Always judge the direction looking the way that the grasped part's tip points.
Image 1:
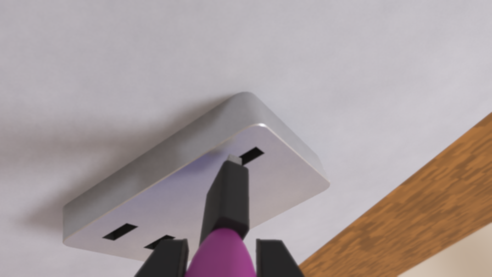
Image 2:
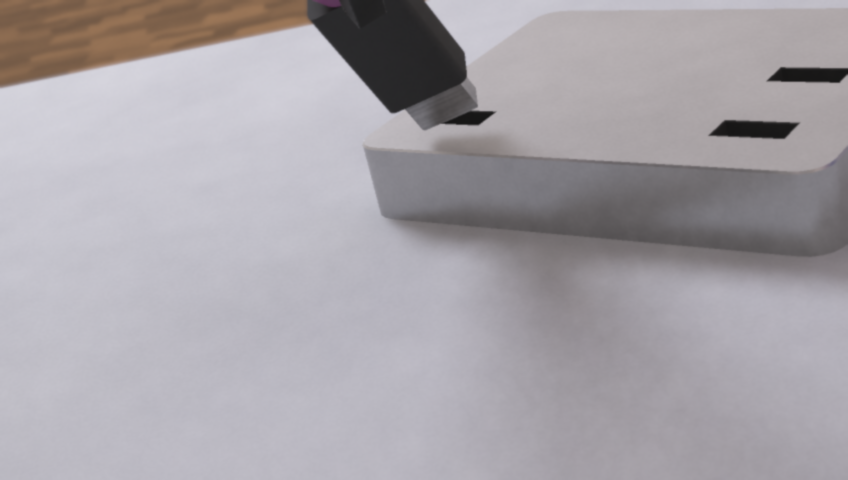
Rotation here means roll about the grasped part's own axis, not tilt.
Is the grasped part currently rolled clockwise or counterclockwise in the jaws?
Clockwise
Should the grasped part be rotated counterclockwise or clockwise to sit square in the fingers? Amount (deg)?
25 degrees counterclockwise
